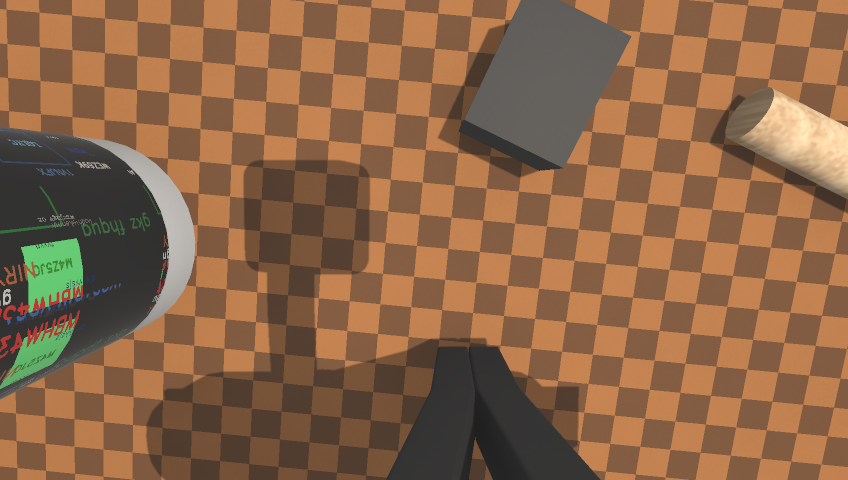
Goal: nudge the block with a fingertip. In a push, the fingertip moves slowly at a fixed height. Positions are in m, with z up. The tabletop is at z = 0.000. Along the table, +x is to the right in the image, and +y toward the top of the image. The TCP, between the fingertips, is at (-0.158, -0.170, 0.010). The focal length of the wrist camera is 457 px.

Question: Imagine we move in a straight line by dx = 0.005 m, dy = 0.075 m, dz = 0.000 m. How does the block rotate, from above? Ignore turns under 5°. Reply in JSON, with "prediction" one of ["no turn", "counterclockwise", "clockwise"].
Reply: {"prediction": "clockwise"}

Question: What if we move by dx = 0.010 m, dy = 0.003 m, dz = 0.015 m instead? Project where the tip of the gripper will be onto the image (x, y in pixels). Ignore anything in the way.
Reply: (509, 383)

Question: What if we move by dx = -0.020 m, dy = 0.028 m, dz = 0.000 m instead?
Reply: (401, 279)
